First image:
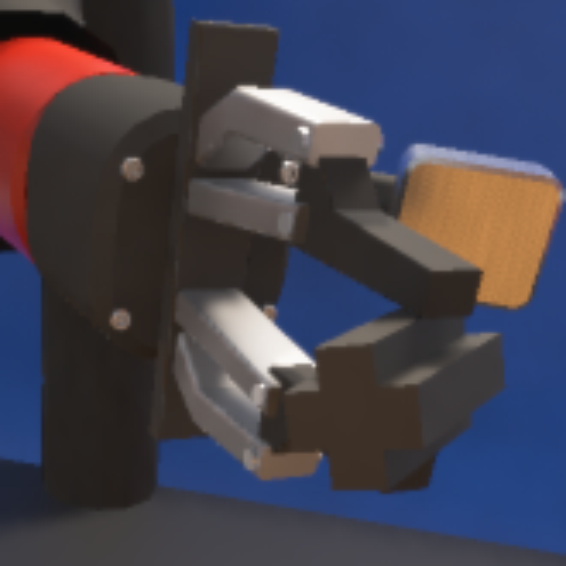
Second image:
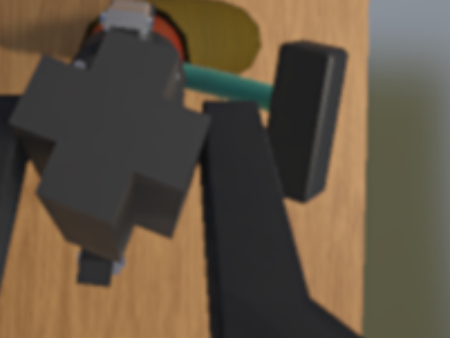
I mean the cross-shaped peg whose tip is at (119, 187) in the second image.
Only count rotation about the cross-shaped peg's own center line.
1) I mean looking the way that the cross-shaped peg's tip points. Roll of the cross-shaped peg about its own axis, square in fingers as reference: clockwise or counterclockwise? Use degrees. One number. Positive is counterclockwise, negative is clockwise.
-20

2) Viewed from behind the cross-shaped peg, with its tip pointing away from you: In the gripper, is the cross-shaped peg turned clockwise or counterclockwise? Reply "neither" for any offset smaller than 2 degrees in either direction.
Clockwise

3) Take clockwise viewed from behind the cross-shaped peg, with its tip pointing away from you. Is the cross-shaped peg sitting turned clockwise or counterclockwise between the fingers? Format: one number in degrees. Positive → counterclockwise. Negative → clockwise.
-20
